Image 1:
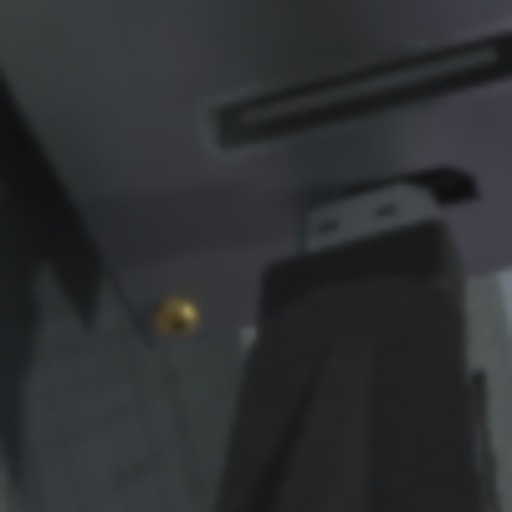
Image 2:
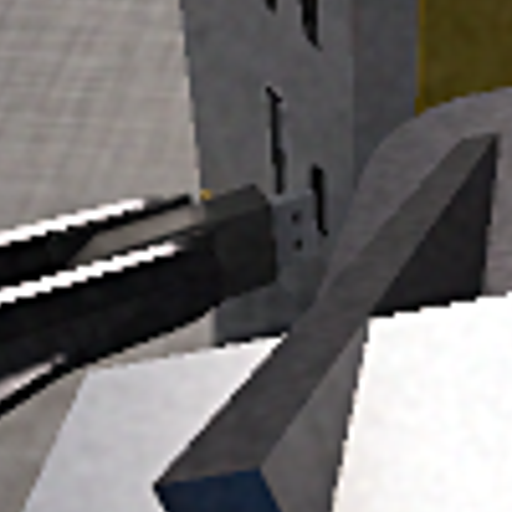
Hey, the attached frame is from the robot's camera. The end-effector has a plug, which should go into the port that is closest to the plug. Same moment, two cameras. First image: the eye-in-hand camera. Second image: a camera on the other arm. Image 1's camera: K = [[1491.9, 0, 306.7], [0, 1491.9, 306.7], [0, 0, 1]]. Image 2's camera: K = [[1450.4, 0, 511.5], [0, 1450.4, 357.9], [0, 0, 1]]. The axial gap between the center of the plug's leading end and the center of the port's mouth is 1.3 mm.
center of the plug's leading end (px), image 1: x=364, y=212
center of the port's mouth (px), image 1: x=403, y=196
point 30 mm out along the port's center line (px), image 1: x=412, y=415
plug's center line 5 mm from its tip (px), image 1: x=363, y=241
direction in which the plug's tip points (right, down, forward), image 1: [0.05, -0.62, 0.78]
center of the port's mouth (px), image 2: x=317, y=198
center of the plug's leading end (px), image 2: x=311, y=217
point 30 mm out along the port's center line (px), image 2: x=168, y=257
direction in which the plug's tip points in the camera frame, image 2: [0.83, -0.35, 0.43]
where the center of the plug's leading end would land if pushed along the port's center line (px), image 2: x=318, y=215
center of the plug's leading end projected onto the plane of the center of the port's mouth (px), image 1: x=364, y=204
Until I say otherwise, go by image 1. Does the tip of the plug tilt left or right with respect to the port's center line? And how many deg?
right, 1 degree
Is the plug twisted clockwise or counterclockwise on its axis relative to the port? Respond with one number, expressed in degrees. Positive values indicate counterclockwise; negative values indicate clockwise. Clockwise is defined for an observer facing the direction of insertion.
3
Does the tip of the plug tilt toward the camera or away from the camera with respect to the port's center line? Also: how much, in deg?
away, 4 degrees
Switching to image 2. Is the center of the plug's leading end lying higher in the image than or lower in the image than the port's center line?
lower
